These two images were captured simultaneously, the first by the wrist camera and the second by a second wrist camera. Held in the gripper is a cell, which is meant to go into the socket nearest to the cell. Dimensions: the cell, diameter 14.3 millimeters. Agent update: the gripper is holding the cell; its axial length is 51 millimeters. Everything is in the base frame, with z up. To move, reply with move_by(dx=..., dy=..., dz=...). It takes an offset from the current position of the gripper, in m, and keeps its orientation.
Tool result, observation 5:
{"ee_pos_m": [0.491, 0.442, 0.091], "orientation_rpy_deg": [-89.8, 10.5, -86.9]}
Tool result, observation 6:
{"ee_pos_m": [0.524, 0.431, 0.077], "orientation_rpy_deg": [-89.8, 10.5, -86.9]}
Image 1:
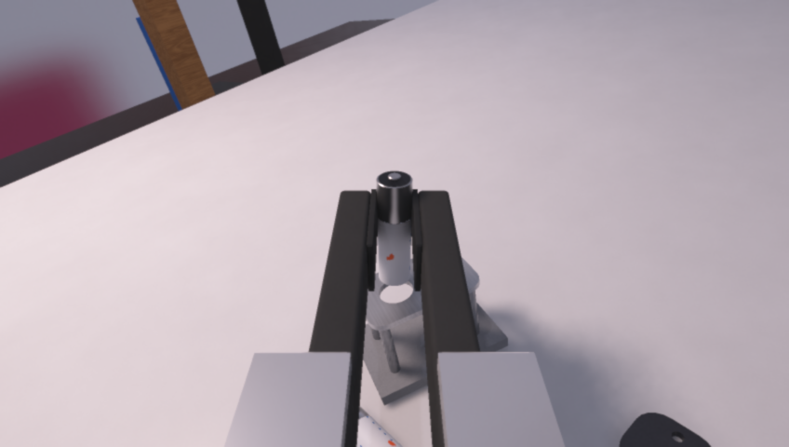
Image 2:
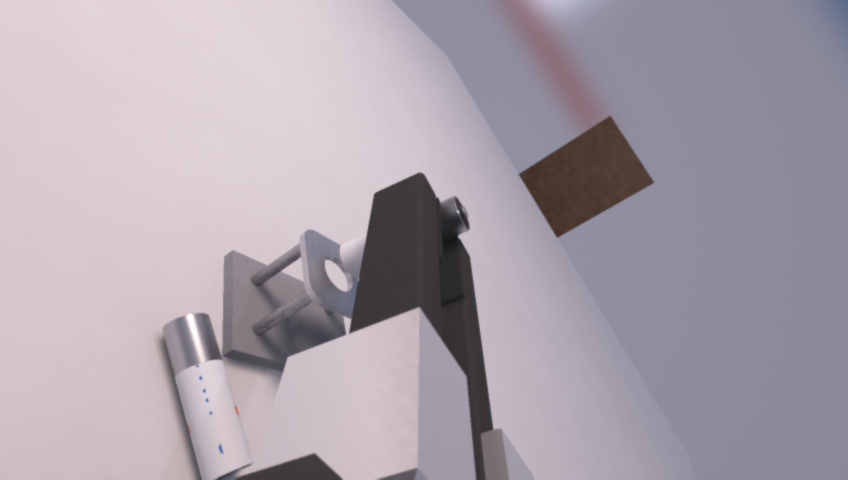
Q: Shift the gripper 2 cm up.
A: move_by(dx=0.000, dy=0.000, dz=0.020)
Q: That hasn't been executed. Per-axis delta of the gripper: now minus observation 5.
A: [0.033, -0.011, -0.014]
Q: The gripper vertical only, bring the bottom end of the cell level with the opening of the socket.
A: move_by(dx=0.000, dy=0.000, dz=-0.004)
